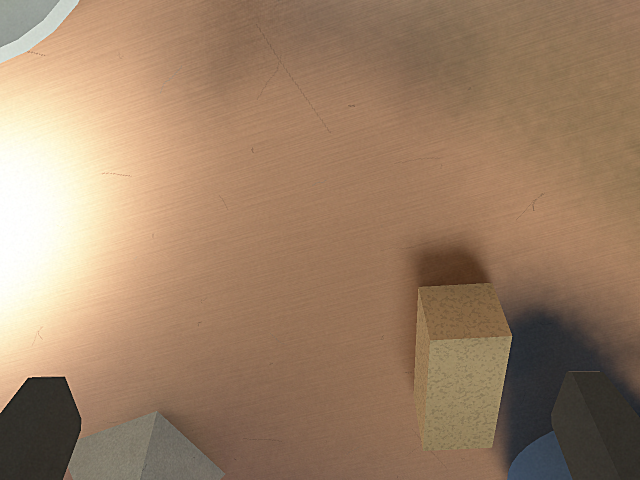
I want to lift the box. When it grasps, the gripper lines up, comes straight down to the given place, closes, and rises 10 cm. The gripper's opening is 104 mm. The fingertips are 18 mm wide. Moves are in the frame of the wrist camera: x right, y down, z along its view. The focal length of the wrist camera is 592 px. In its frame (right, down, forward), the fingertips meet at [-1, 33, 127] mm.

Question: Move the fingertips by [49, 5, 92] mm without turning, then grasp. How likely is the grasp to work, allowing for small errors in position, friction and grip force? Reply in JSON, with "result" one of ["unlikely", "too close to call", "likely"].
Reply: {"result": "likely"}
